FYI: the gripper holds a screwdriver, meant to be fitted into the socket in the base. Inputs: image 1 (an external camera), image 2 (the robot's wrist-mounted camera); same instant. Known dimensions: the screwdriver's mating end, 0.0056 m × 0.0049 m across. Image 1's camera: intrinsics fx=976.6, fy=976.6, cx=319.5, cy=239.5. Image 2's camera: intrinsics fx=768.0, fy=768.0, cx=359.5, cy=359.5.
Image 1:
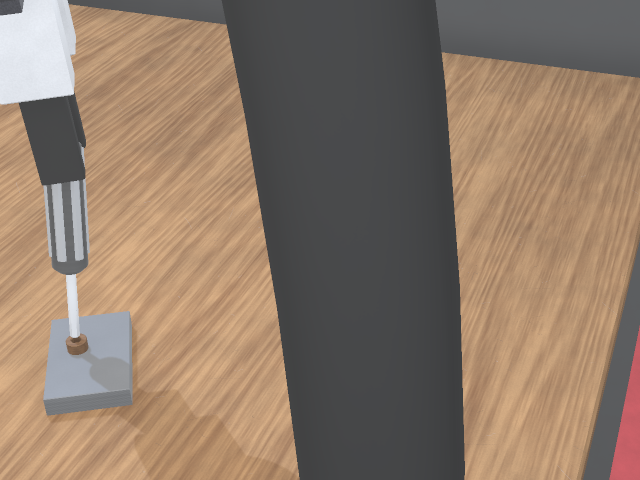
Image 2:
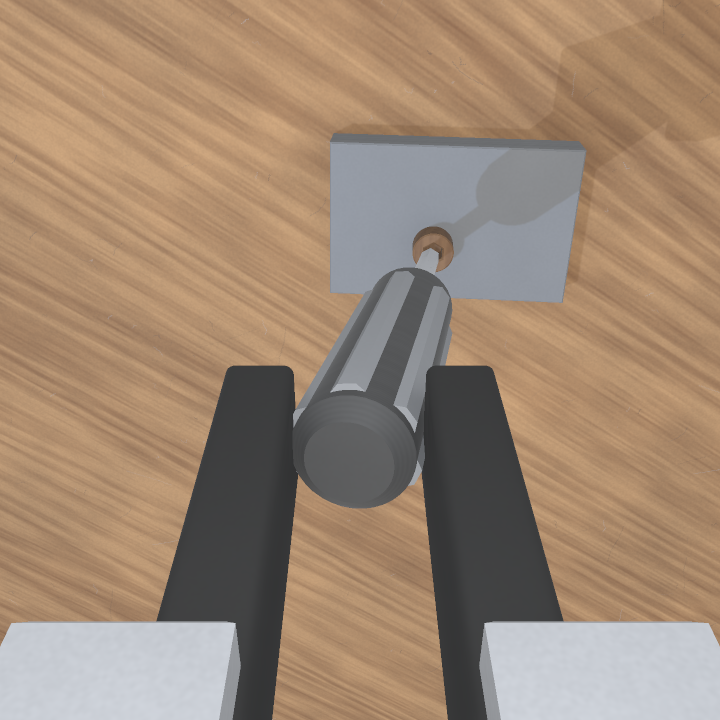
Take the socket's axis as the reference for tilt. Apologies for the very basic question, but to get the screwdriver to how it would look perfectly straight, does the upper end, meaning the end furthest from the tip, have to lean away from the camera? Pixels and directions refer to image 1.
No

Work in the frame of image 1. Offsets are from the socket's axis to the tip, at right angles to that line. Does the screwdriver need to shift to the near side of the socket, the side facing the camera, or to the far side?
near

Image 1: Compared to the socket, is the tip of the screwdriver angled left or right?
Left.

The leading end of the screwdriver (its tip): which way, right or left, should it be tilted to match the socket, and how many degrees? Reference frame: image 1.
Right, 6°

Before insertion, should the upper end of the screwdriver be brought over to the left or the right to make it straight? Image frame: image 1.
left
